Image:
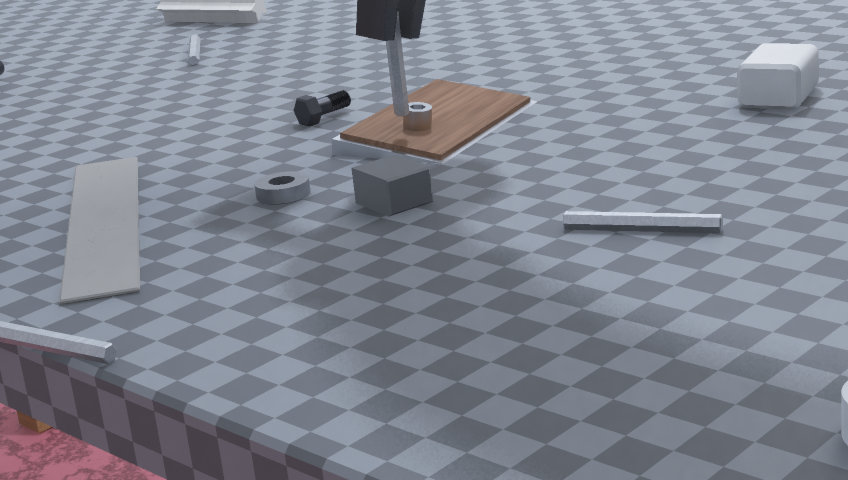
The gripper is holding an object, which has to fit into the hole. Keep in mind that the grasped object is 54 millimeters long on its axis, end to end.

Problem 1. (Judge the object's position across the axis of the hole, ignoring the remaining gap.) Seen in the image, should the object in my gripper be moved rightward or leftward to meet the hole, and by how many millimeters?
Rightward, 6.5 mm

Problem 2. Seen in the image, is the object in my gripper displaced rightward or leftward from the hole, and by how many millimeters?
Leftward, 6.5 mm

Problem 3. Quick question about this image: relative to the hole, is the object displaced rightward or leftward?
It's displaced leftward.

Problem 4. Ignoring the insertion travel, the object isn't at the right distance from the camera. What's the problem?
It's too close to the camera.

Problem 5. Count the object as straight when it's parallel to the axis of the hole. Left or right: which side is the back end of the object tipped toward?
Left

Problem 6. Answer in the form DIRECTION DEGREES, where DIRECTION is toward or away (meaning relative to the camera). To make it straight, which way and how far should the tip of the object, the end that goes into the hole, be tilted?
toward 10
